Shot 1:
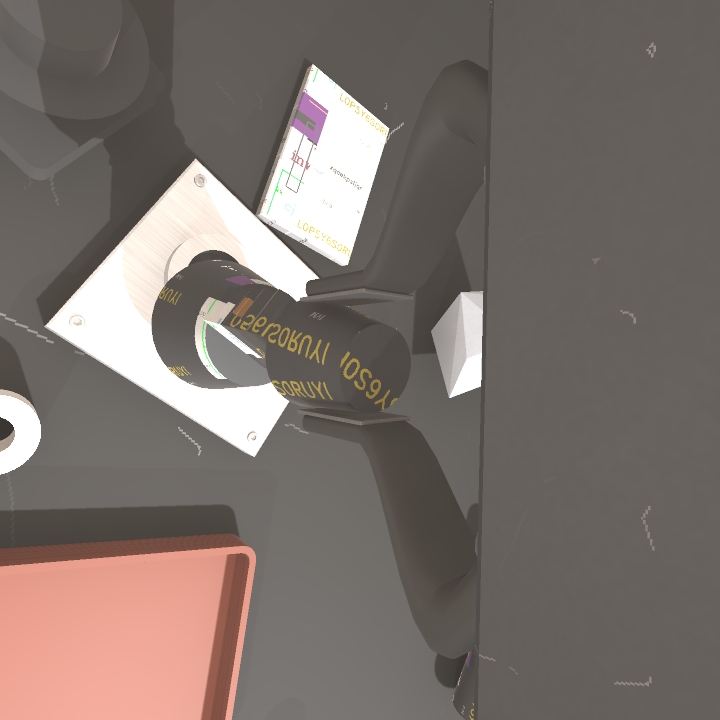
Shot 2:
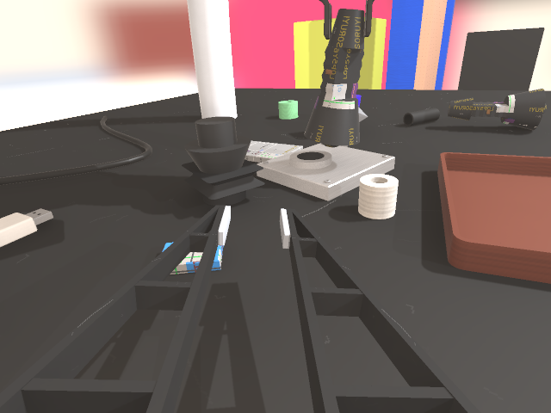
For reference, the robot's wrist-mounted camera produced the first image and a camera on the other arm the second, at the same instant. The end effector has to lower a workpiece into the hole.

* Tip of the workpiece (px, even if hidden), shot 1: [214, 323]
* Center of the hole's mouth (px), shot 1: [217, 281]
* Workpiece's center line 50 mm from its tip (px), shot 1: [285, 343]
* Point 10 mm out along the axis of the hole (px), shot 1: [227, 277]
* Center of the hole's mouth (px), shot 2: [310, 155]
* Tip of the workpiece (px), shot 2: [330, 145]
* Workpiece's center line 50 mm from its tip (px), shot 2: [342, 71]
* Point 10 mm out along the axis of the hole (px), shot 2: [310, 143]
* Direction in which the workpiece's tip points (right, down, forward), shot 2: [-0.07, 0.88, 0.46]
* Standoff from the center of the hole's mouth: 9 mm
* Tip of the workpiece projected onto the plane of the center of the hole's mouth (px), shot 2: [330, 157]
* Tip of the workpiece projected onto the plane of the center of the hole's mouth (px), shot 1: [204, 325]
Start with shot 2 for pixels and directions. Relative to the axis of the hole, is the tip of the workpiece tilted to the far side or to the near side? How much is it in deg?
Far side, 1 degree
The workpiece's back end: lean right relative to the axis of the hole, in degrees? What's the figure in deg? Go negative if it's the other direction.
8
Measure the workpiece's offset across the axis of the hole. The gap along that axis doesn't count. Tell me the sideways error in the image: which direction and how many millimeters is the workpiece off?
Right, 15 mm
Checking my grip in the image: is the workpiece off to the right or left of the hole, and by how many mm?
Right, 15 mm
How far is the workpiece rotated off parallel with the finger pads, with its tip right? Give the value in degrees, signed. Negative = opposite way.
-8
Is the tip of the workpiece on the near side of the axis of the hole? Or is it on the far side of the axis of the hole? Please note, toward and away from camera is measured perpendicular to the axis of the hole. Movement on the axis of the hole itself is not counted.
Near side
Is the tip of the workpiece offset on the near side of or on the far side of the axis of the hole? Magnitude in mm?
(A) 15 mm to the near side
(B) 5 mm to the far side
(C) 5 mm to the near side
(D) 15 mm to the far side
C
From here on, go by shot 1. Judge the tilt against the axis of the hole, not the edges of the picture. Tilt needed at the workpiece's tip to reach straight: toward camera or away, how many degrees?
Toward, 3°
